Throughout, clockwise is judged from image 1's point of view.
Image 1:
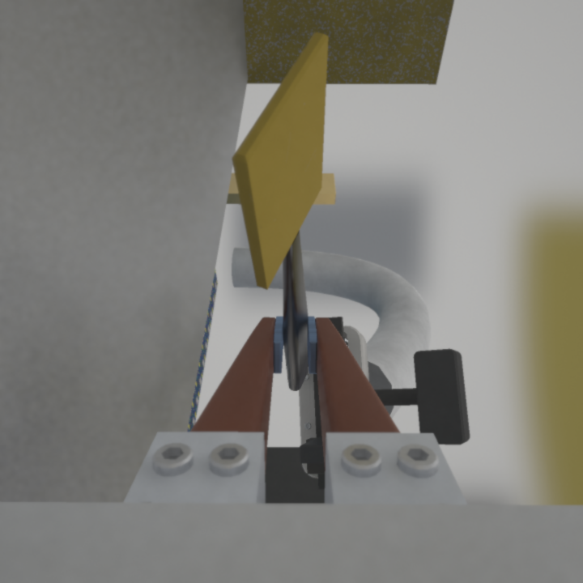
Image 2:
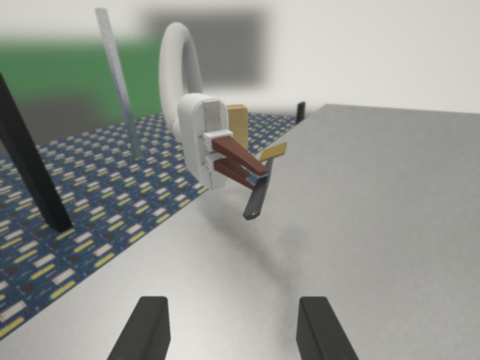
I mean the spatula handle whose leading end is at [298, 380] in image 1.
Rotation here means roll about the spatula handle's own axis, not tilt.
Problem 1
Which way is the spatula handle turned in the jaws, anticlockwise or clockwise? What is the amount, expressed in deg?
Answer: 24° clockwise
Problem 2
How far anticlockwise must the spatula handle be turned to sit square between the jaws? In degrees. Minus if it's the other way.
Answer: 24
